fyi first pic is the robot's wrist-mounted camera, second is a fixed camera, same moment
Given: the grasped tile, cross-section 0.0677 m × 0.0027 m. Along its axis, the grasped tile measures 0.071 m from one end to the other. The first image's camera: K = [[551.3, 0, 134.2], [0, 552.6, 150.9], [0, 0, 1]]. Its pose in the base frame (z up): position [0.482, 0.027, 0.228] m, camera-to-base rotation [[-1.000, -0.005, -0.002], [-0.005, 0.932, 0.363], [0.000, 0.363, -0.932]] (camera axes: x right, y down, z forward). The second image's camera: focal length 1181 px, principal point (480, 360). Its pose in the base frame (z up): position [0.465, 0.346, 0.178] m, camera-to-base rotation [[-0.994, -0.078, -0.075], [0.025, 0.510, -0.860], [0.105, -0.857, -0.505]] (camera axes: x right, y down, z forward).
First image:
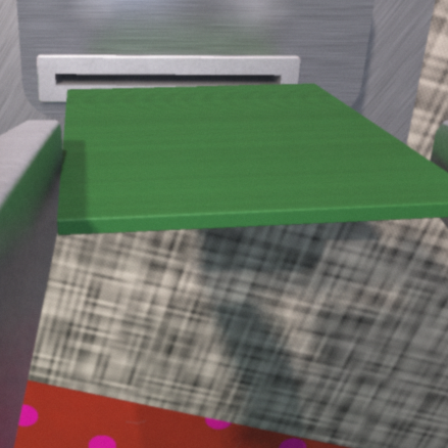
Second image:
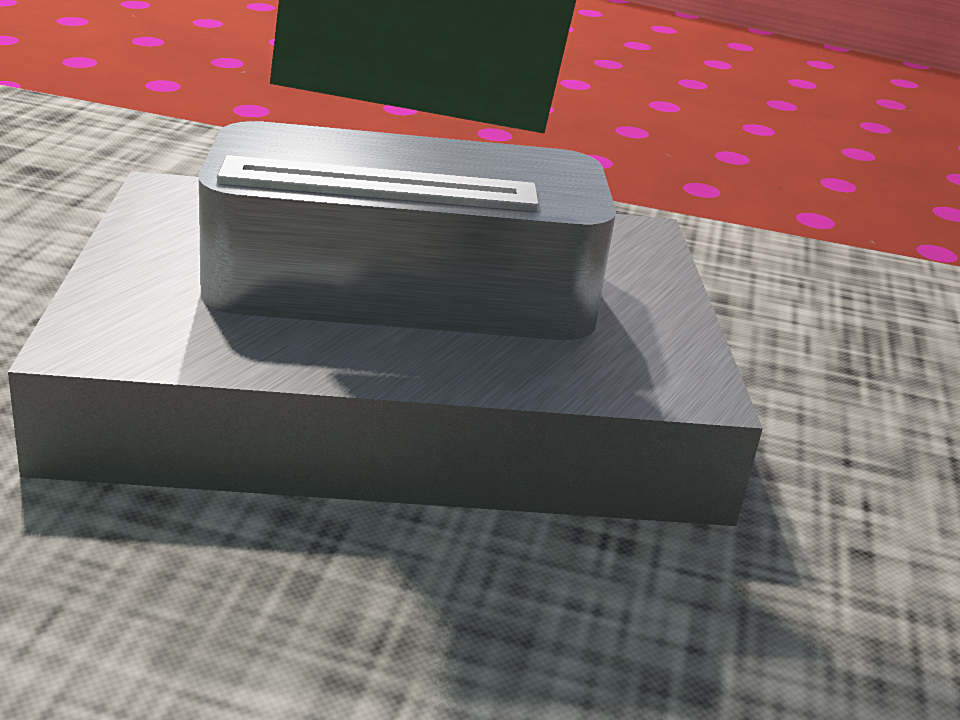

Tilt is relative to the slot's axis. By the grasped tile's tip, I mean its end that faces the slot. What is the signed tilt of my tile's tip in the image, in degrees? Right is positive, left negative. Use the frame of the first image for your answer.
-5°

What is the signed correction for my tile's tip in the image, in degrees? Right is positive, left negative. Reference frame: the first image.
5°

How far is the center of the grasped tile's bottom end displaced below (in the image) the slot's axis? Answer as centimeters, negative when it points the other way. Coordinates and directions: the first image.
-0.16

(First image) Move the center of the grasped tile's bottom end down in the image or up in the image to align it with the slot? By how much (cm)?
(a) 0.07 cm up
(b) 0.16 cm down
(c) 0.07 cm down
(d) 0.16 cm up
b

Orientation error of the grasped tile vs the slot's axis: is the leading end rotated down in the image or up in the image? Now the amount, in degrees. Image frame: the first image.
Up, 1°

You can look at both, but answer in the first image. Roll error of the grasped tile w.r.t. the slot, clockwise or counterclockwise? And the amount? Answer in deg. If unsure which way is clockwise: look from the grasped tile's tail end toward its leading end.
0°
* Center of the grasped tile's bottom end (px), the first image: (192, 90)
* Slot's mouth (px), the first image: (168, 80)
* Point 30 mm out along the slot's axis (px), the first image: (174, 109)
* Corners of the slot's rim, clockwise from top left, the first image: (55, 73), (281, 74), (280, 86), (55, 85)
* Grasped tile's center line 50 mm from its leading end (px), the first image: (243, 164)
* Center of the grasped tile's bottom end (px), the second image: (409, 107)
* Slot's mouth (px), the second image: (380, 179)
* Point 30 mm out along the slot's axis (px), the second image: (388, 61)
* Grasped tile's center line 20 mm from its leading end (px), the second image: (423, 27)
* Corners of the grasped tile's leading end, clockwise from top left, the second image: (271, 80), (542, 130), (543, 133), (270, 84)
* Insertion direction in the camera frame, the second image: [-0.10, 0.86, 0.51]
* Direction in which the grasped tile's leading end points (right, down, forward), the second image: [-0.20, 0.84, 0.51]
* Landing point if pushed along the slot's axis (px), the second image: (403, 178)
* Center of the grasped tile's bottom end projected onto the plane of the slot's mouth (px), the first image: (186, 74)

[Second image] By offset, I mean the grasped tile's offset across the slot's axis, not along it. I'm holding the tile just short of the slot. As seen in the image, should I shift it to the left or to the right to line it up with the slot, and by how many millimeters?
To the left, 5.7 mm

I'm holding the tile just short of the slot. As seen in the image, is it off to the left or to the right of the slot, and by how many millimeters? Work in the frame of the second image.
To the right, 5.7 mm
